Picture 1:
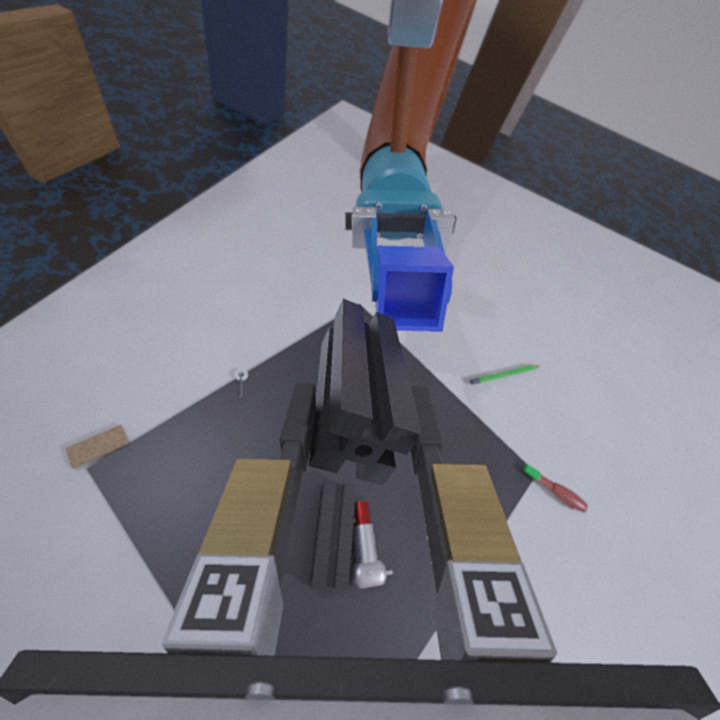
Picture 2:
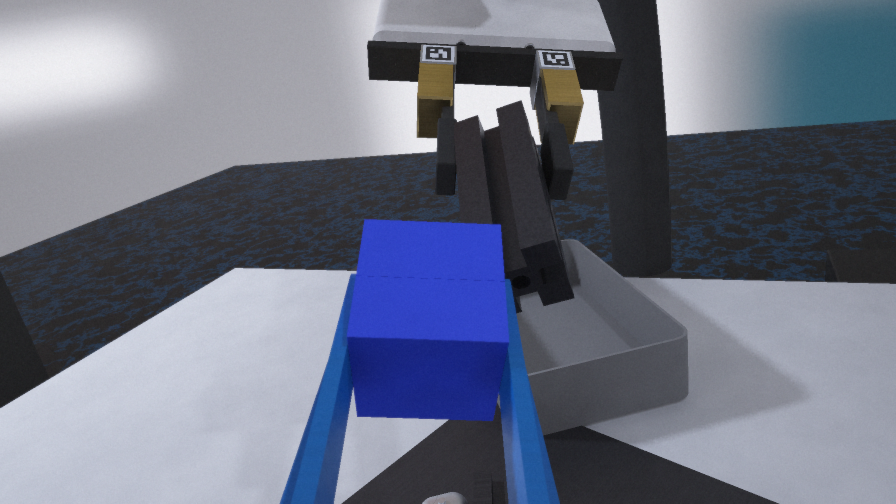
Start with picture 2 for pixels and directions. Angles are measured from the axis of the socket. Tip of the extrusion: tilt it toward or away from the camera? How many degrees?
Away, 2°

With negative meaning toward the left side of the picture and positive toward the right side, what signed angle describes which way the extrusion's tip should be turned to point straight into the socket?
-3°

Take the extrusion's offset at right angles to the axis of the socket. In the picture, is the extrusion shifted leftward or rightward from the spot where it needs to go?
It's shifted rightward.

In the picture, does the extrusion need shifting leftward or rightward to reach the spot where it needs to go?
It needs shifting leftward.

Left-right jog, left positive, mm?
28 mm

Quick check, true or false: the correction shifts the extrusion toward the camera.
True
